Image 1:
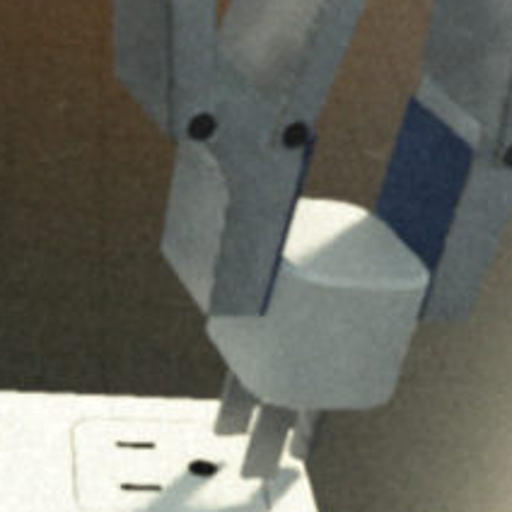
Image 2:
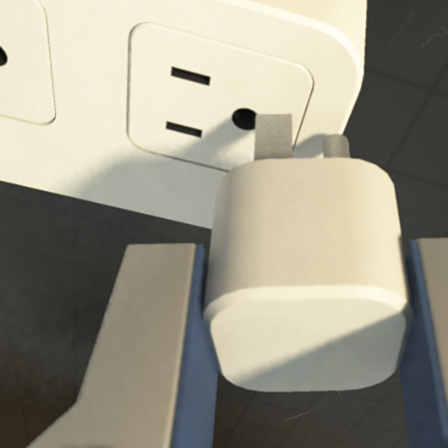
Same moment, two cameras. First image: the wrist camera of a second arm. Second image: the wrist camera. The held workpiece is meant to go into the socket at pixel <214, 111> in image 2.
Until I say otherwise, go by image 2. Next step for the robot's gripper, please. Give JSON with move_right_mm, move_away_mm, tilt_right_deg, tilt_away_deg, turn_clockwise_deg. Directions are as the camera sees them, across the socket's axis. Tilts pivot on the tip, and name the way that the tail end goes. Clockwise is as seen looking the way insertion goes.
{"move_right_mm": -17.2, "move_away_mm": 0.0, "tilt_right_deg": -7, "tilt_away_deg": 0, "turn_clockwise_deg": 15}
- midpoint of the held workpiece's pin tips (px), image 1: [269, 455]
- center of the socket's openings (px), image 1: [168, 466]
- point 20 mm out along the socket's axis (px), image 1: [182, 363]
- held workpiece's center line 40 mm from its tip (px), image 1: [331, 249]
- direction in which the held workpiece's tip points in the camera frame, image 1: [-0.26, 0.91, 0.32]
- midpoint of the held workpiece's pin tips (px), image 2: [303, 141]
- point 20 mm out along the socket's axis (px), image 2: [190, 188]
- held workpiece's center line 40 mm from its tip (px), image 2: [308, 336]
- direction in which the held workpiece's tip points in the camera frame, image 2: [-0.02, -0.78, 0.63]
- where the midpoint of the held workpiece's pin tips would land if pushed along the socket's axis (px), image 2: [305, 132]
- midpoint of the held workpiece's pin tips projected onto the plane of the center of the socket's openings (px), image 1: [267, 468]

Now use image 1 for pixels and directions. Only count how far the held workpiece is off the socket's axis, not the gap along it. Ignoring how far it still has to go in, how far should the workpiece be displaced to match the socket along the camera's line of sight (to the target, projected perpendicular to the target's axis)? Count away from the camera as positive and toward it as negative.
-4 mm

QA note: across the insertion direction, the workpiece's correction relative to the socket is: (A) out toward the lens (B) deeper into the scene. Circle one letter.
A
